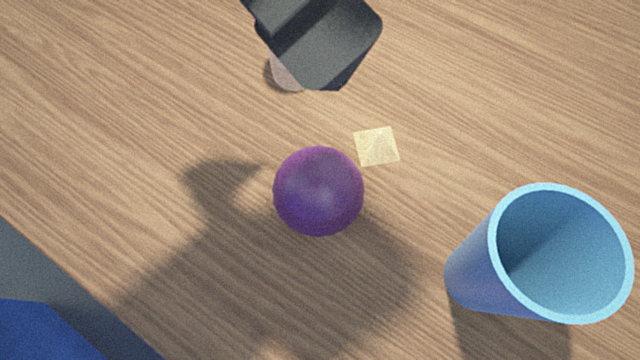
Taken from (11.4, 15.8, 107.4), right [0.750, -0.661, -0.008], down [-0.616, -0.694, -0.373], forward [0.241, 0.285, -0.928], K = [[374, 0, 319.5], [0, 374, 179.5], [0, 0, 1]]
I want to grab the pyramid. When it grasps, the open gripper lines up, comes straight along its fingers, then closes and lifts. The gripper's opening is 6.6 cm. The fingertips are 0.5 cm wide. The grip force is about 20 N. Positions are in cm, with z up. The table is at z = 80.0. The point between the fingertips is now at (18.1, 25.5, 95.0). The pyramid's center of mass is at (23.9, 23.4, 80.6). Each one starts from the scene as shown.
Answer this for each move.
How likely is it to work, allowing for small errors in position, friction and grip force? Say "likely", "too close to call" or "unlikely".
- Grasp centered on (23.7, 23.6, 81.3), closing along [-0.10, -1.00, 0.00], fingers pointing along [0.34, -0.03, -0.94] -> unlikely
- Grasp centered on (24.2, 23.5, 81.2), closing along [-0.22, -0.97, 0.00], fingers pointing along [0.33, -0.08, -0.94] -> too close to call
